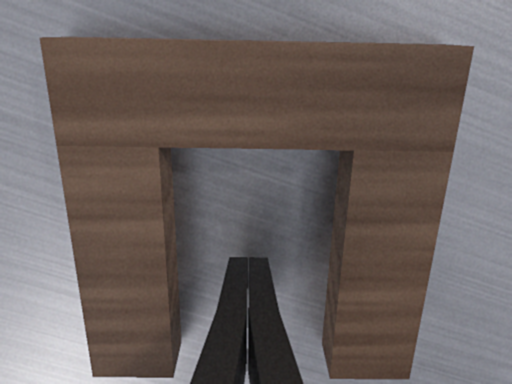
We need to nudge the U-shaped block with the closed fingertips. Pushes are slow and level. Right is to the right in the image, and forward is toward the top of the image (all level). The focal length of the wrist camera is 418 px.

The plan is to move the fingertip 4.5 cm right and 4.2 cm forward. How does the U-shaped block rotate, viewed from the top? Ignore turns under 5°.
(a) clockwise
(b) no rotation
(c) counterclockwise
c
